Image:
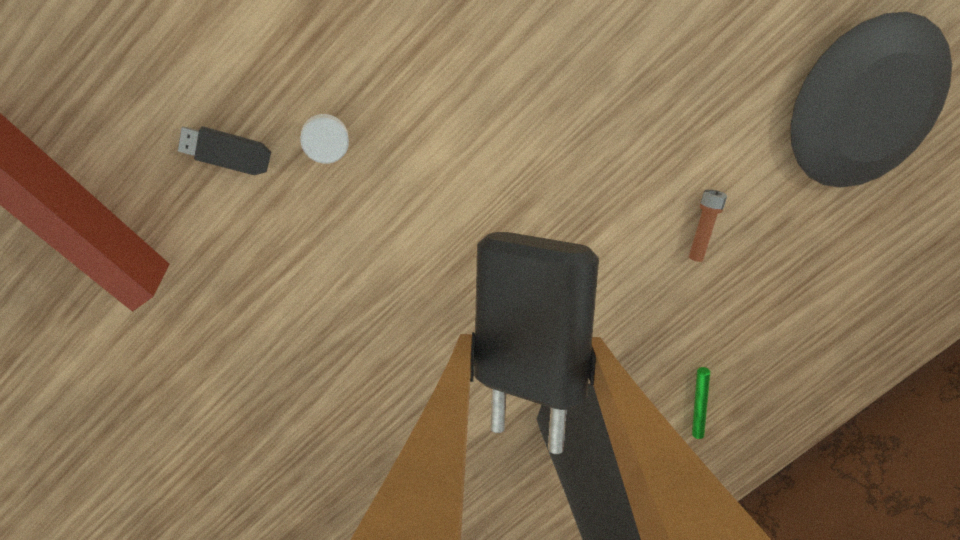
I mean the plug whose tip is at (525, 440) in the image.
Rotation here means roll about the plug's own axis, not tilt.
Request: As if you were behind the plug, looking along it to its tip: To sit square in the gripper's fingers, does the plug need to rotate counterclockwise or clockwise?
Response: counterclockwise
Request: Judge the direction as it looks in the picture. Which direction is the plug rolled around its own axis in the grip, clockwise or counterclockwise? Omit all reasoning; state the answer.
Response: clockwise
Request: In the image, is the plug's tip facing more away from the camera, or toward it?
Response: away
